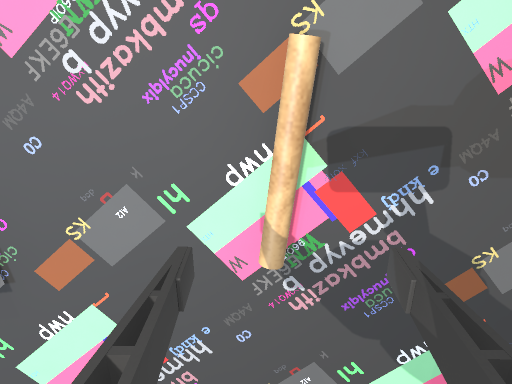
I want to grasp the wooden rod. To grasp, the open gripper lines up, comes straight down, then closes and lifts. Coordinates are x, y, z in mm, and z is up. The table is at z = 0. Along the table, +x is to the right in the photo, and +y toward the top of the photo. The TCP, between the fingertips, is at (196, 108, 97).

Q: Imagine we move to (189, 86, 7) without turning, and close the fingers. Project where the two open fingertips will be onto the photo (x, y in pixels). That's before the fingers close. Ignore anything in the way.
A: (211, 213) and (325, 214)

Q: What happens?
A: It's held firmly, and lifts cleanly.
